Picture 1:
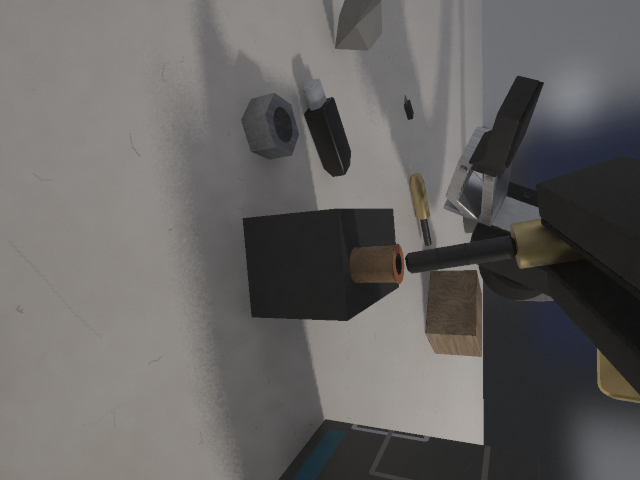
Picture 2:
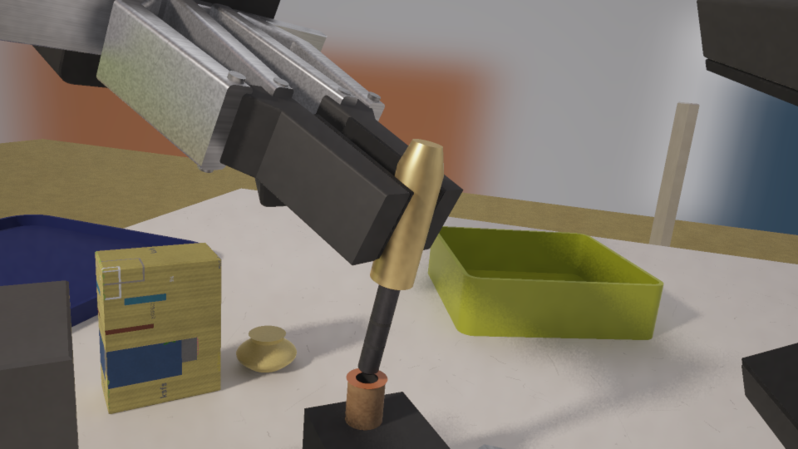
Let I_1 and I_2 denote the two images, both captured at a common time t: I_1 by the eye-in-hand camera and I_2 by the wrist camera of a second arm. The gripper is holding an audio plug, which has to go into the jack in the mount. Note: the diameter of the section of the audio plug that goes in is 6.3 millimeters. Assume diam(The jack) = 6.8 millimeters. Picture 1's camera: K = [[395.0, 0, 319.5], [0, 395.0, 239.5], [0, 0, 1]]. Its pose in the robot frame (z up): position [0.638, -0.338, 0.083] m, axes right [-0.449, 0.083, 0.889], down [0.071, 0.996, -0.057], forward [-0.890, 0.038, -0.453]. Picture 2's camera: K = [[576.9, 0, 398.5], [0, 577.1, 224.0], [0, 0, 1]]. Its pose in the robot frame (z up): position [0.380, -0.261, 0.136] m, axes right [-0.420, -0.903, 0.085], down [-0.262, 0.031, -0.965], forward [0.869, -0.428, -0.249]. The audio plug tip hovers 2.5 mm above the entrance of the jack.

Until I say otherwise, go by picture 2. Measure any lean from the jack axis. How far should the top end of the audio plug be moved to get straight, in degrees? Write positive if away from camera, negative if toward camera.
+4°

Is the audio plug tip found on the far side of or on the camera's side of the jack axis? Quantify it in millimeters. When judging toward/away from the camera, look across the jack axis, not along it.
0 mm

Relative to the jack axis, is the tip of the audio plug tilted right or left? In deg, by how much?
Left, 9°

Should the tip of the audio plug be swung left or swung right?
It should be swung right.
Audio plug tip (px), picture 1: (406, 263)
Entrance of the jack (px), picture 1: (398, 263)
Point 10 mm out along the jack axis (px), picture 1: (432, 262)
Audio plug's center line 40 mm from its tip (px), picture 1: (556, 239)
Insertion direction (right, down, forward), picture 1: [-0.89, 0.06, 0.45]
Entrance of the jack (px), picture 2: (367, 377)
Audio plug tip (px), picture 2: (367, 370)
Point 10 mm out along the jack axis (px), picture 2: (369, 347)
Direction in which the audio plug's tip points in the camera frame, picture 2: [-0.24, 0.92, 0.30]
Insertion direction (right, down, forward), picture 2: [-0.09, 0.96, 0.25]
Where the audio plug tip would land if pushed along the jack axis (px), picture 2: (366, 378)
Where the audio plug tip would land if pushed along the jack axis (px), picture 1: (398, 264)
